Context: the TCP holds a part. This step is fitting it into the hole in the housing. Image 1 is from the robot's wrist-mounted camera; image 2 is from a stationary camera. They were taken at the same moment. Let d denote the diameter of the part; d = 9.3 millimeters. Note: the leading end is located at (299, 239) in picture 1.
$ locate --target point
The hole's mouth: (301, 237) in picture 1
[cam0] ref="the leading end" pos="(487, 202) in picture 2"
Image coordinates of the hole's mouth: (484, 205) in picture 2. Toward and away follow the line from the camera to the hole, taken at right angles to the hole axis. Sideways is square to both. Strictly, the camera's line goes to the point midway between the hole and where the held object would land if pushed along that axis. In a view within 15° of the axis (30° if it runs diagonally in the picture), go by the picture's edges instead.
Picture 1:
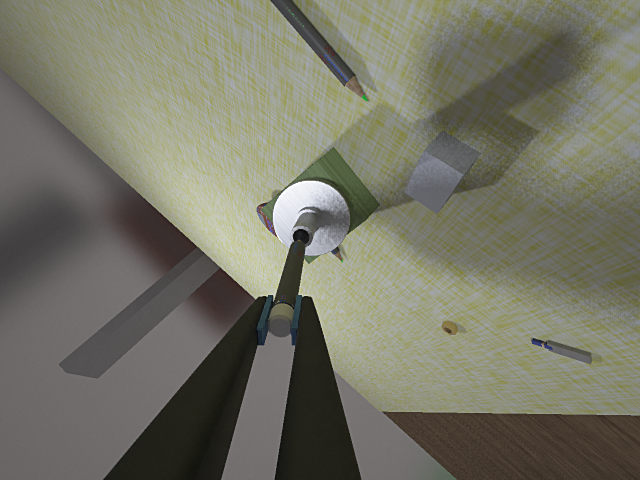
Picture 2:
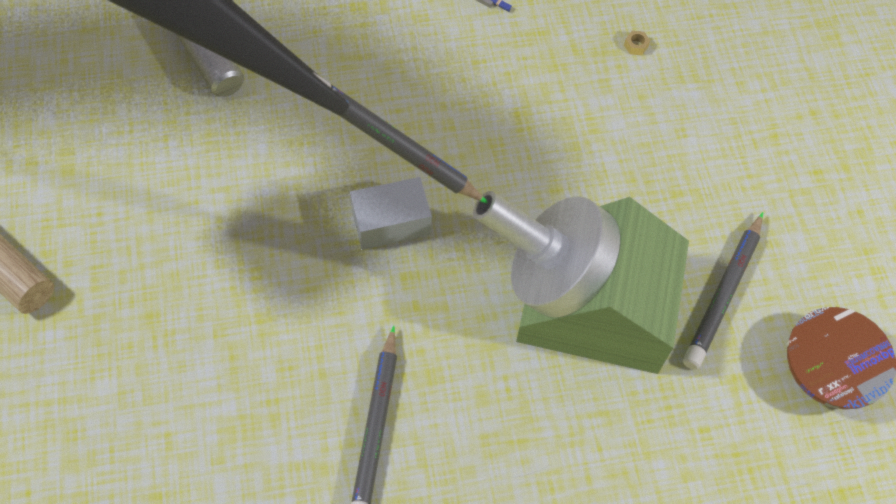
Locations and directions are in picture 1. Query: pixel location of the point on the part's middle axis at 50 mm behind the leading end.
(292, 270)

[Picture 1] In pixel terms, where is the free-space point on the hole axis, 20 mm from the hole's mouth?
(296, 247)

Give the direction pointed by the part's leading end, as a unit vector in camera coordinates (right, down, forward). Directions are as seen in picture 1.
[0.01, -0.29, 0.96]

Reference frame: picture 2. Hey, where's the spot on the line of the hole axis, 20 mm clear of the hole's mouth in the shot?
(452, 184)

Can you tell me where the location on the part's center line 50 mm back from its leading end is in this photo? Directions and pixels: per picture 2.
(403, 146)

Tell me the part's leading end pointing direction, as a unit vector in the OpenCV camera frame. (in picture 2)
[0.75, 0.48, 0.45]

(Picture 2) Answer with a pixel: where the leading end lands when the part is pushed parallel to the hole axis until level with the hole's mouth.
(487, 202)

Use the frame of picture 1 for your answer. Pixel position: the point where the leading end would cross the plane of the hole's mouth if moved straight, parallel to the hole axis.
(299, 239)

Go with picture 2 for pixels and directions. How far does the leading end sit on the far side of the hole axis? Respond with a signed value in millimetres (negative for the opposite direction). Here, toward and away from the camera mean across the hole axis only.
-1.2

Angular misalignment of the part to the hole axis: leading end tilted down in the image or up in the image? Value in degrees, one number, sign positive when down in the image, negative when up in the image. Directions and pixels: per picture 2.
0

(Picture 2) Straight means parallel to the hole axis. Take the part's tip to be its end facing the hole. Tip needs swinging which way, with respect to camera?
Away from the camera.

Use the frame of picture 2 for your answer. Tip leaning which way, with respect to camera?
Toward the camera.

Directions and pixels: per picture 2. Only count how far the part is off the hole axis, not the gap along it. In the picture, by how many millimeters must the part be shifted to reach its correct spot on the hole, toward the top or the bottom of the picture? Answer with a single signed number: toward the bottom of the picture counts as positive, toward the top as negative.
+1.7 mm

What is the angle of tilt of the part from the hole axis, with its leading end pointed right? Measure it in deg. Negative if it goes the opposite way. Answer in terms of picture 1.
-3

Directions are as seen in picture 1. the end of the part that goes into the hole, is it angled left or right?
left
